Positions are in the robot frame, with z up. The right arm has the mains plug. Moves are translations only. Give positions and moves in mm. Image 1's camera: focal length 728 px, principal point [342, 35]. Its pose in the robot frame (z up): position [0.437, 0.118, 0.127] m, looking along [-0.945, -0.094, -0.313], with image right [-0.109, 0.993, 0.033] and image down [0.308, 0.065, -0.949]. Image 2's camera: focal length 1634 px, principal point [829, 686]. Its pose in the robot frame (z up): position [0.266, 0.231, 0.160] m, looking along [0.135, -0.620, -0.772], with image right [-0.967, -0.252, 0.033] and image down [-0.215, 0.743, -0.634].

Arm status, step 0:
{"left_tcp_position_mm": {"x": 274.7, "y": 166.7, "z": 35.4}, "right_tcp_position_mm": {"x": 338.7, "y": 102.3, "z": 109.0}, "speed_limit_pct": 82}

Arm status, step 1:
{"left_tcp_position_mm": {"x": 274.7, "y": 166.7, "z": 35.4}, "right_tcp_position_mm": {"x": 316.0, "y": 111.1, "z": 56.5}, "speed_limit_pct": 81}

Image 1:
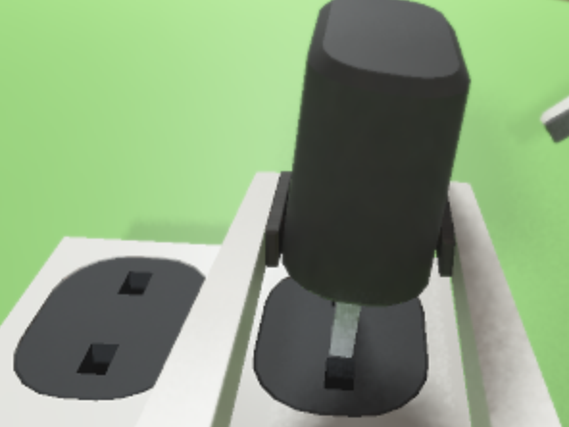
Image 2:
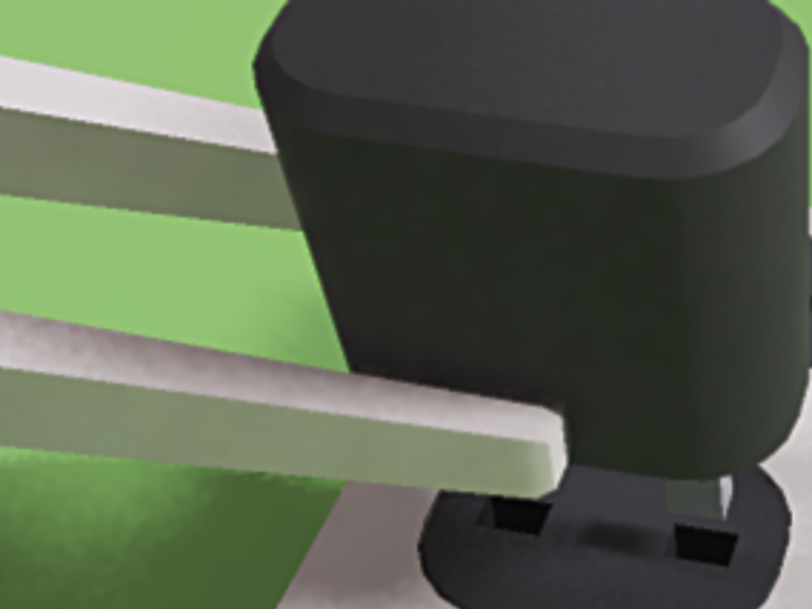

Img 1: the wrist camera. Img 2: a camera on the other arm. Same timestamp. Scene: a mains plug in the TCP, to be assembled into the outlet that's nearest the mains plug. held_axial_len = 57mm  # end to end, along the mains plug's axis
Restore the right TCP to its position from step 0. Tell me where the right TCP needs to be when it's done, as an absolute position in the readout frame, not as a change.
{"x": 338.7, "y": 102.3, "z": 109.0}
